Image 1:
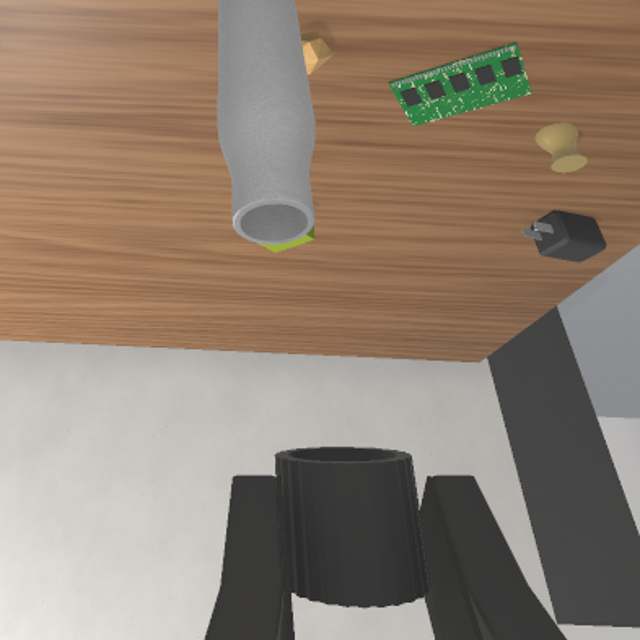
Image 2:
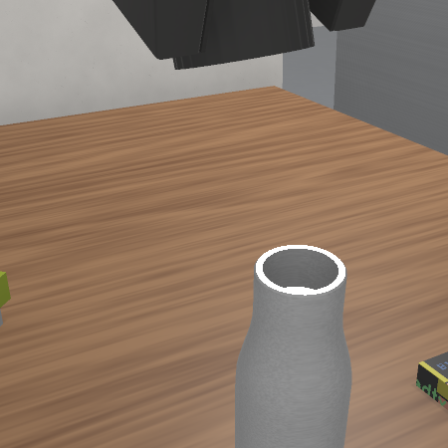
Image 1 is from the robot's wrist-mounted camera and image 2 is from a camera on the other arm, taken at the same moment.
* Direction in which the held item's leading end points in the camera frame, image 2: [0.16, 0.94, 0.31]

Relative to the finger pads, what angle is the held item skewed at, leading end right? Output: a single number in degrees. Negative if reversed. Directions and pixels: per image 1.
-1

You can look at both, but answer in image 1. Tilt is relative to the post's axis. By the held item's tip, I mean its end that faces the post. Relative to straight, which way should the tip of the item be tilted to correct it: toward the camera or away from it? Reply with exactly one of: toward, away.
away
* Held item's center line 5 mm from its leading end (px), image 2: (240, 29)
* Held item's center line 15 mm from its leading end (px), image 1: (351, 555)
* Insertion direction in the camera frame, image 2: [-0.03, 0.83, 0.56]
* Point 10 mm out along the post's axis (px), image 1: (276, 261)
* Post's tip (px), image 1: (273, 223)
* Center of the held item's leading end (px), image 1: (342, 454)
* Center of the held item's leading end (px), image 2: (244, 57)
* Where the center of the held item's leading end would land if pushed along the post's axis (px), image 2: (242, 266)

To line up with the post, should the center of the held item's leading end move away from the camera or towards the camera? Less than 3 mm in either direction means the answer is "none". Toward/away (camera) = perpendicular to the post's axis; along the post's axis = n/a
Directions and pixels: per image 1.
Towards

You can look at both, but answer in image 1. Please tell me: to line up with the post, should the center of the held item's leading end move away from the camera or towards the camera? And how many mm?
Towards, 9 mm
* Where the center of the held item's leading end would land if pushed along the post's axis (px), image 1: (312, 239)

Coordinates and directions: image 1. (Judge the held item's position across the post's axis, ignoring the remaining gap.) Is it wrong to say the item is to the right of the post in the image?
No

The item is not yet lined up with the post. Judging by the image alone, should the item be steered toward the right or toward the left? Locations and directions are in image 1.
Toward the left
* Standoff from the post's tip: 46 mm
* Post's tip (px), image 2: (300, 268)
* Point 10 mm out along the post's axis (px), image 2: (303, 229)
